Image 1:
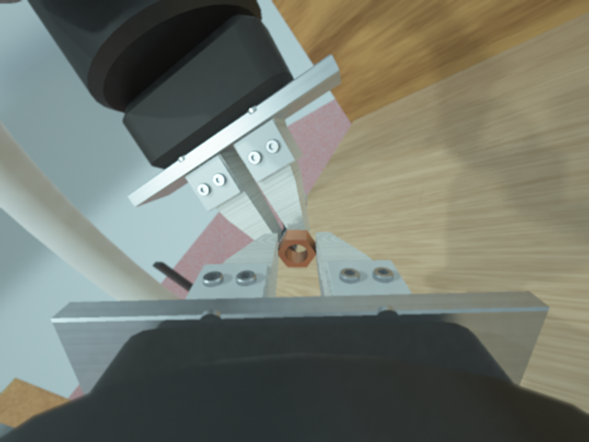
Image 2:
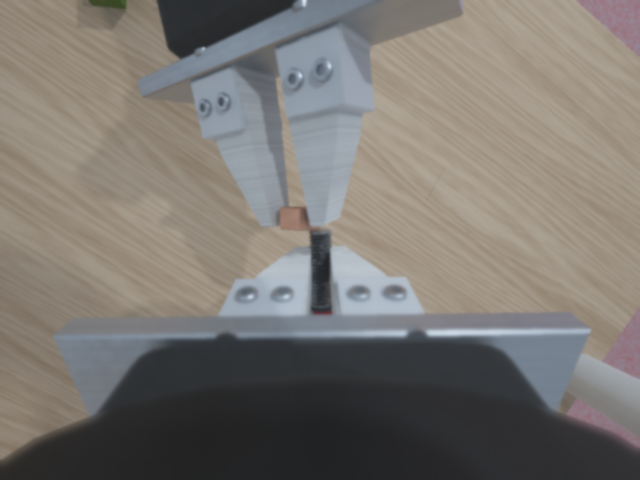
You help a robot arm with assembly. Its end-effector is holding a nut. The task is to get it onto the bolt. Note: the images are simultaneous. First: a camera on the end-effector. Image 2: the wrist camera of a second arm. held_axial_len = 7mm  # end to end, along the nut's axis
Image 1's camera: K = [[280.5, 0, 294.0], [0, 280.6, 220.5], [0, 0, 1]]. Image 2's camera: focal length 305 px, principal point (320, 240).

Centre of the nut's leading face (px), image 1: (297, 243)
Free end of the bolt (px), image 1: (286, 251)
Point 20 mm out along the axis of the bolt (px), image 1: (279, 284)
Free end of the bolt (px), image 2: (320, 230)
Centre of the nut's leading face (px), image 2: (300, 228)
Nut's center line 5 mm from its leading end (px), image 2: (300, 213)
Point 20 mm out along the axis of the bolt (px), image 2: (319, 169)
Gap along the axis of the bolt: 1.2 mm
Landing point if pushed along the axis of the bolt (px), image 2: (300, 231)
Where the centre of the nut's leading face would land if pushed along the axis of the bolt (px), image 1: (297, 241)
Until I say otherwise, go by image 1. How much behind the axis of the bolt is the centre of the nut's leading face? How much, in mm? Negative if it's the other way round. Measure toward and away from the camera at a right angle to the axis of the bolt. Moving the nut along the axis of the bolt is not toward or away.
-5.7
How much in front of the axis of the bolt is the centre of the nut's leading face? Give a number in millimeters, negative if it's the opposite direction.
5.7
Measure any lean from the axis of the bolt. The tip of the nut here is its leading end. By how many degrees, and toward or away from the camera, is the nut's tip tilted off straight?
4 degrees, toward the camera.
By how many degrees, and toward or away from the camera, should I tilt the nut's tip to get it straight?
4 degrees, away from the camera.
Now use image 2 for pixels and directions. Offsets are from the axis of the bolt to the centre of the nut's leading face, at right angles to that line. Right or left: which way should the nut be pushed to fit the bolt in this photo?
It should be pushed to the right.
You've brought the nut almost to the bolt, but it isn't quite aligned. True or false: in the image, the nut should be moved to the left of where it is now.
False
